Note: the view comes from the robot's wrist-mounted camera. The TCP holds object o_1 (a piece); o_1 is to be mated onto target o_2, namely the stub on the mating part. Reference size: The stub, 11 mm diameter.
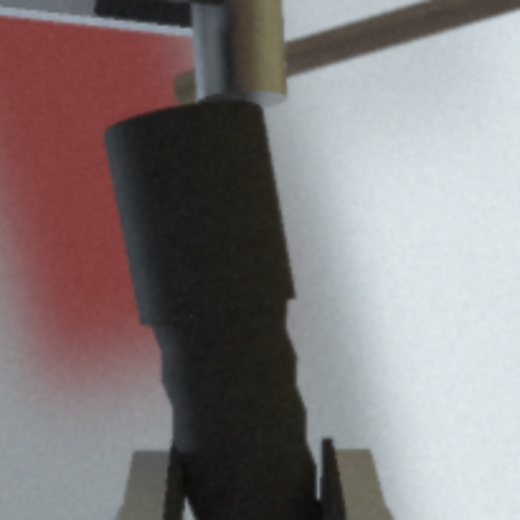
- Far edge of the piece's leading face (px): (186, 135)
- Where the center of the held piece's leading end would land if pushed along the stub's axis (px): (182, 108)
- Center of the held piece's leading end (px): (183, 121)

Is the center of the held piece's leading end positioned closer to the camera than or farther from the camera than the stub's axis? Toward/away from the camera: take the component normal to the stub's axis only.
Farther

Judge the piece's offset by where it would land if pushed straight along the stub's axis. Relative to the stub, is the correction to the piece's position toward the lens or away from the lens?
Toward the lens
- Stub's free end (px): (242, 100)
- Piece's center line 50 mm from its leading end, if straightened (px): (210, 517)
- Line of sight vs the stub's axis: 78.8 degrees
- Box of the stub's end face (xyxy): [197, 90, 287, 110]
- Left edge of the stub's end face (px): (197, 102)
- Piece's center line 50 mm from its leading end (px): (256, 511)
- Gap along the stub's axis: 0.15 cm

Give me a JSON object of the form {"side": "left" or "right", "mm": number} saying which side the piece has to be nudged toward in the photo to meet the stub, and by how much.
{"side": "right", "mm": 7.4}

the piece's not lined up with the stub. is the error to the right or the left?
to the left
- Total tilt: 6.8 degrees
